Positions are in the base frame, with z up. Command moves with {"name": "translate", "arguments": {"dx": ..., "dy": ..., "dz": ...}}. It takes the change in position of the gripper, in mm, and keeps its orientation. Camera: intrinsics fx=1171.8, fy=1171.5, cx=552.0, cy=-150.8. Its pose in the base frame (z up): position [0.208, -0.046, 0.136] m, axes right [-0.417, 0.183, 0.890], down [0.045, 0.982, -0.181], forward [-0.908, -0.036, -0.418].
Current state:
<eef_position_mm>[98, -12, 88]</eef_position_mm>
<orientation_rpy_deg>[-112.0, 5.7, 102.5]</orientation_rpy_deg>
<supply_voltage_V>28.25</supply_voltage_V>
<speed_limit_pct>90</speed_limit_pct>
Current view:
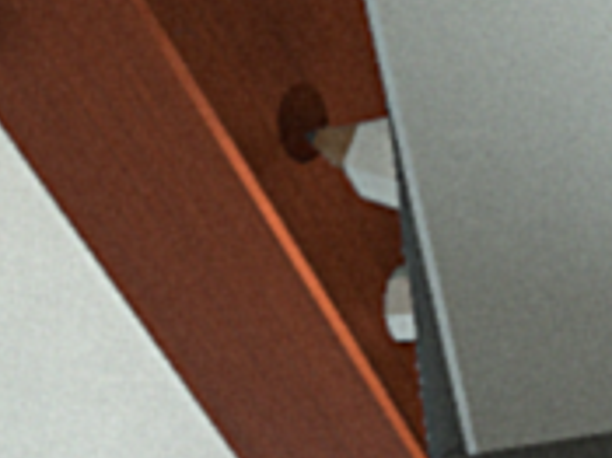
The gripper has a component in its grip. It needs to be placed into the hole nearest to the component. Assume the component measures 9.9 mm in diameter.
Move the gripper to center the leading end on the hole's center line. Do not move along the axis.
{"name": "translate", "arguments": {"dx": 0, "dy": -2, "dz": 0}}

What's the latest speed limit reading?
90%

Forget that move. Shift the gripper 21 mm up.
{"name": "translate", "arguments": {"dx": 0, "dy": 0, "dz": 21}}
